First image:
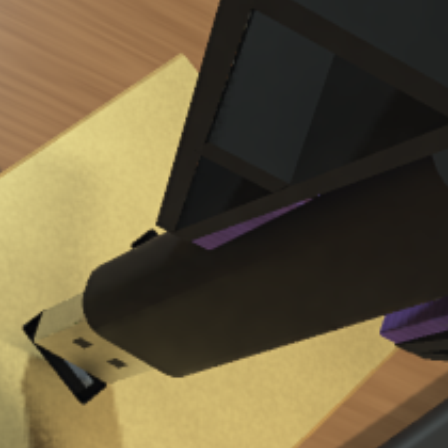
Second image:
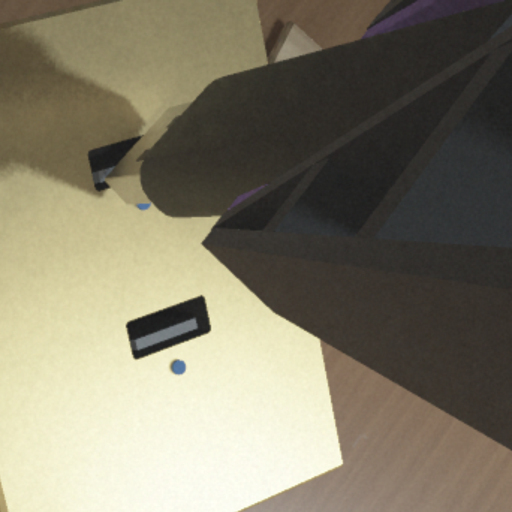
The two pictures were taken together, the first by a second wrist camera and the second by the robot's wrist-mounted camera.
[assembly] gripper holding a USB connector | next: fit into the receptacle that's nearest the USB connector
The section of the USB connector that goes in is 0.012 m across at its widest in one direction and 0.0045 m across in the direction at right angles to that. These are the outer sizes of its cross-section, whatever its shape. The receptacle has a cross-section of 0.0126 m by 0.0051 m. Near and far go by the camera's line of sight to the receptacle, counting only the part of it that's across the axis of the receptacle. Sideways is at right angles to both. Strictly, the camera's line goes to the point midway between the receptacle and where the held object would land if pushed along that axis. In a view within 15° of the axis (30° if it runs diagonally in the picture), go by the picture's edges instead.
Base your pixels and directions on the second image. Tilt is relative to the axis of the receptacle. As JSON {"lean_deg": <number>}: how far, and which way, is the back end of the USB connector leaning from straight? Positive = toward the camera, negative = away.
{"lean_deg": 9.7}
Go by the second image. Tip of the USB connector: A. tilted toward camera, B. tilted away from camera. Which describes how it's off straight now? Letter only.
B
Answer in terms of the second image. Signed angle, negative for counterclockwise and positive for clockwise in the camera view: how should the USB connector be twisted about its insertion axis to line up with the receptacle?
31.2°
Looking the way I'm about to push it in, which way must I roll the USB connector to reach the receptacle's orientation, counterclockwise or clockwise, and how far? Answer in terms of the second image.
Clockwise, 31.2°.
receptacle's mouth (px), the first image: (64, 356)
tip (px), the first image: (76, 348)
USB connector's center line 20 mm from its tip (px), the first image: (190, 302)
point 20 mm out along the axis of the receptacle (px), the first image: (154, 289)
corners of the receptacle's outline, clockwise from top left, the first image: (20, 327), (47, 307), (108, 385), (82, 406)
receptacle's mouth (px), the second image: (133, 159)
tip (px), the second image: (147, 156)
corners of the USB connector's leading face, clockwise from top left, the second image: (169, 106), (192, 133), (126, 205), (102, 179)
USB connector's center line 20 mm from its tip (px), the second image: (242, 141)
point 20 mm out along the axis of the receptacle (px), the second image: (249, 134)
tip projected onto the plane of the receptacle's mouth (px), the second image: (133, 159)
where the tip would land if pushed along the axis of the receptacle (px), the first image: (64, 356)
